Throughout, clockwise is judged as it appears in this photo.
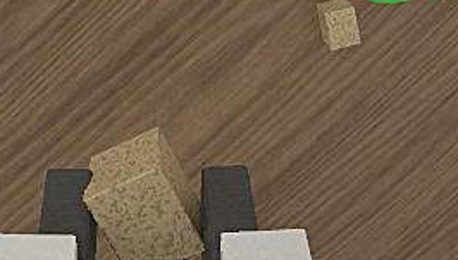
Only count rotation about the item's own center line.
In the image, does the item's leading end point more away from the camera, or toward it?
away
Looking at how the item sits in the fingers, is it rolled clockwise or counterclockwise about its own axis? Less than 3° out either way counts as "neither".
counterclockwise
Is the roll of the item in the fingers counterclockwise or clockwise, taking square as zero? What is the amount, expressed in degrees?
counterclockwise, 26.2°
